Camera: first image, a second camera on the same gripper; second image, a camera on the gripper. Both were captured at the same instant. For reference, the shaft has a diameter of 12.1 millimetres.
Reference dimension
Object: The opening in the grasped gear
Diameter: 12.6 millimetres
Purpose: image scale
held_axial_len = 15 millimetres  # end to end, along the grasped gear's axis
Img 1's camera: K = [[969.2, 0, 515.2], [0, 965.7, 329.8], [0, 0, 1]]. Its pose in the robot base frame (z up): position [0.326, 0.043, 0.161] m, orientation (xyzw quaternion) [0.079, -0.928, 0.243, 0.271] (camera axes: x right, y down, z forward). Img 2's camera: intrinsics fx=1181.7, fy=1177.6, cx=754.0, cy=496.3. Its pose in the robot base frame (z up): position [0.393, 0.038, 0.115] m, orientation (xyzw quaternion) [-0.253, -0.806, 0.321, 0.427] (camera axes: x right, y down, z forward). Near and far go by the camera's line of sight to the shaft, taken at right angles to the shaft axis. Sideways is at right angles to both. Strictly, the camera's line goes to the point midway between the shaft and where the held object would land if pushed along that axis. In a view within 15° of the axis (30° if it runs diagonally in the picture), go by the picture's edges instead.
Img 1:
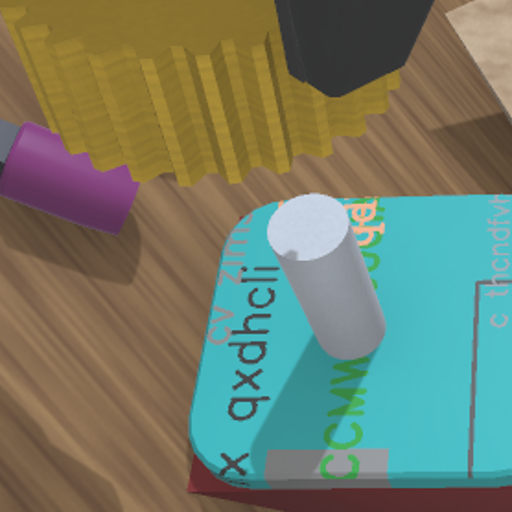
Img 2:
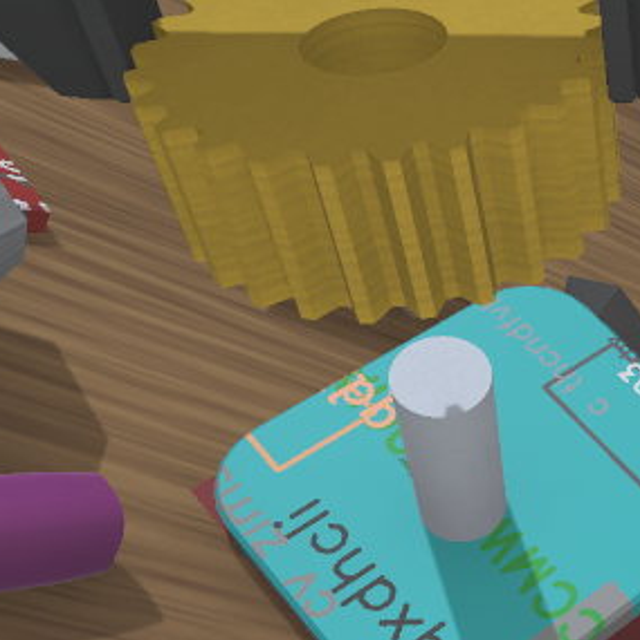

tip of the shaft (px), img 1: [308, 226]
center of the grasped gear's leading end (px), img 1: [228, 77]
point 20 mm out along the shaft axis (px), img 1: [269, 136]
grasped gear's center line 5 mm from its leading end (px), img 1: [218, 38]
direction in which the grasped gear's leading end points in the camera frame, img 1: [0.00, 0.68, 0.73]
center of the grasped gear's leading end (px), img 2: [409, 190]
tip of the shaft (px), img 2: [440, 375]
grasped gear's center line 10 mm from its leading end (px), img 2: [386, 93]
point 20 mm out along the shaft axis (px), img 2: [421, 262]
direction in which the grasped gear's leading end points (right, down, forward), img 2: [-0.01, 0.68, 0.73]
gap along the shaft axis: 33 mm
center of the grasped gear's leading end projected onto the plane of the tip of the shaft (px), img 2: [443, 390]
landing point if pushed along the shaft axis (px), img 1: [299, 237]
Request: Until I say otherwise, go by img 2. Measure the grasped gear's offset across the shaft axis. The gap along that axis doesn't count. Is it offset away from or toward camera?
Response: Toward
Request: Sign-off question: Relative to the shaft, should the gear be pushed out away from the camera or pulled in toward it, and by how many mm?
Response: Out away from the camera, 2 mm
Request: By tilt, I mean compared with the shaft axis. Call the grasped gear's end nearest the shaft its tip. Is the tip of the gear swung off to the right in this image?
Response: Yes.
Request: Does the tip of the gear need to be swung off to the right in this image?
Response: No.
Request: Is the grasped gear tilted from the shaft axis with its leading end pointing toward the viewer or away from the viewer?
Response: toward
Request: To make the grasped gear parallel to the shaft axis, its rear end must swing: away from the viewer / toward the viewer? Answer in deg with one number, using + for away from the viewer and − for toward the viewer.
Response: -13
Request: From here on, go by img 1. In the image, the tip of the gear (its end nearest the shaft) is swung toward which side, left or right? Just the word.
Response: left
